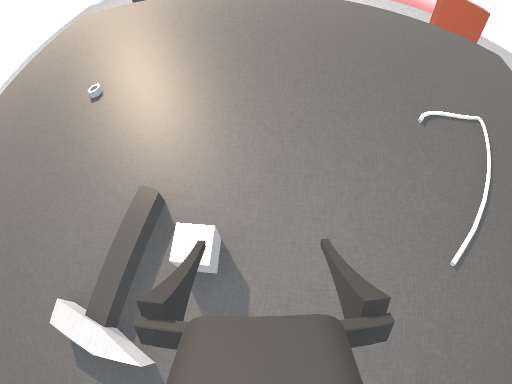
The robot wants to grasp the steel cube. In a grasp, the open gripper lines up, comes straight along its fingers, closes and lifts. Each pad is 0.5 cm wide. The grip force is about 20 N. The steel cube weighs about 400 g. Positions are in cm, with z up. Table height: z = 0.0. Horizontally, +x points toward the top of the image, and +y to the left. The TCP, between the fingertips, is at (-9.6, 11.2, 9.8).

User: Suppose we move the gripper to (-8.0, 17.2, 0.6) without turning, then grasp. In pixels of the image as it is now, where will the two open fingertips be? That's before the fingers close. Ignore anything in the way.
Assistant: (169, 254) and (239, 255)

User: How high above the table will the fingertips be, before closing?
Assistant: 0.6 cm

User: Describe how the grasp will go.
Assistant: It's held firmly, and lifts cleanly.

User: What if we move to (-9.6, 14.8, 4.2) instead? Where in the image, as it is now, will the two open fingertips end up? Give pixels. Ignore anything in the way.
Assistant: (178, 261) and (263, 263)

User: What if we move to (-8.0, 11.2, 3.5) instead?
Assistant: (222, 248) and (304, 247)

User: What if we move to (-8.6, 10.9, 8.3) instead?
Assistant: (215, 236) and (319, 234)

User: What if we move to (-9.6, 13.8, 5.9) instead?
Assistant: (185, 257) and (277, 258)

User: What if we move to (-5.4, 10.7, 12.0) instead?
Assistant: (213, 168) and (329, 166)

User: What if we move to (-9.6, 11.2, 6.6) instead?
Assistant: (214, 256) and (311, 255)

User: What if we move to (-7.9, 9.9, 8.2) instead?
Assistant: (230, 227) and (332, 225)

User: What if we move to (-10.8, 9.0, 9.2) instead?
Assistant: (241, 265) and (352, 261)
